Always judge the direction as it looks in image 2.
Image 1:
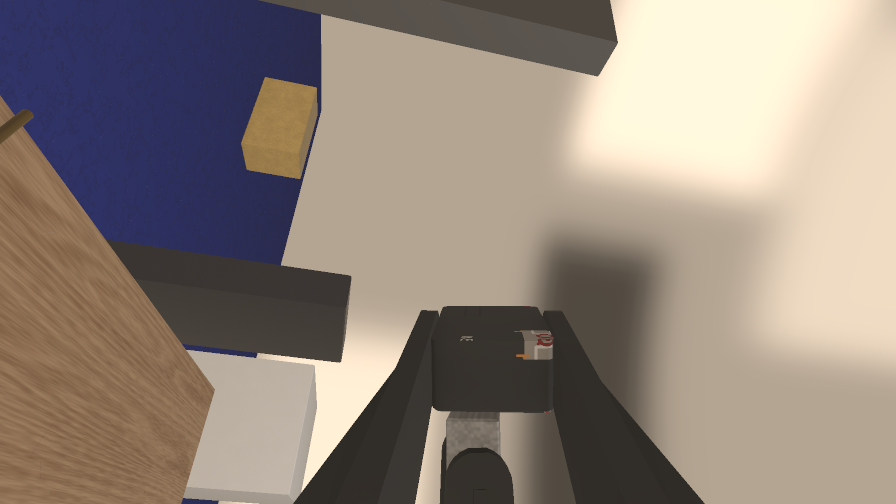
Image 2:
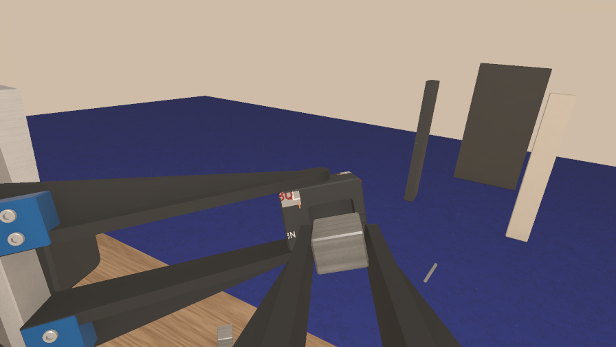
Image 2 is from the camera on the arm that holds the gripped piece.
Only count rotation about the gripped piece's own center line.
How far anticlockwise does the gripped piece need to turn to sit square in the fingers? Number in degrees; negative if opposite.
-9
